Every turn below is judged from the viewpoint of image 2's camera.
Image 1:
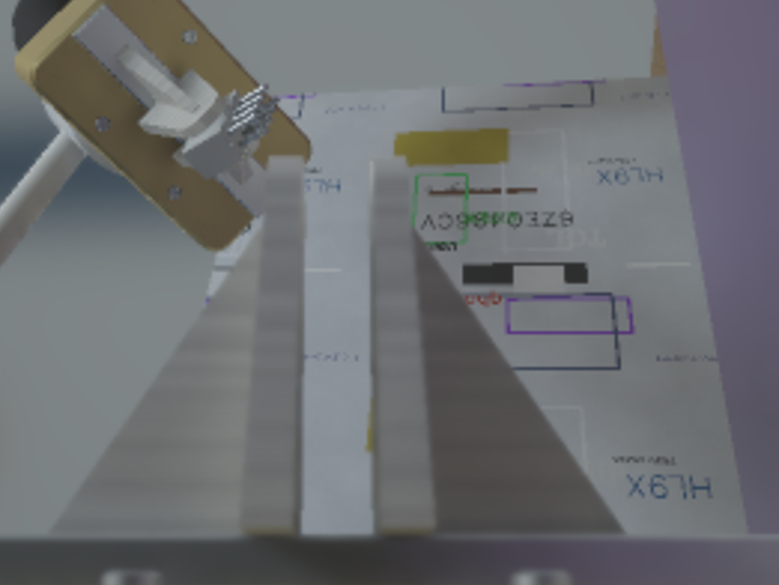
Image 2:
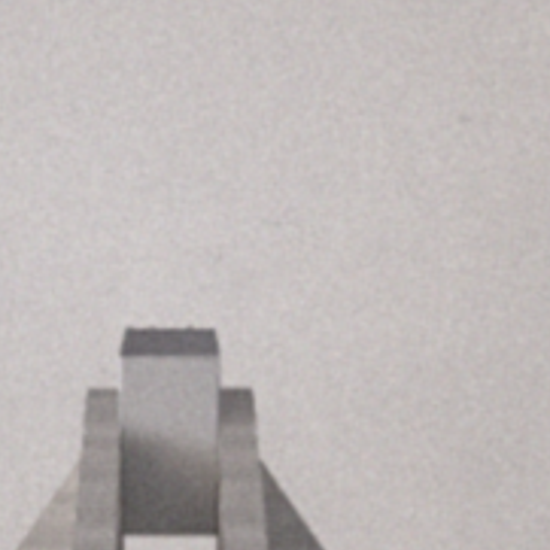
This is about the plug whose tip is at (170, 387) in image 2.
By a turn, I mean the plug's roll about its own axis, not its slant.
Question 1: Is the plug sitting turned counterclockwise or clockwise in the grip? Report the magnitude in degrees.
0°
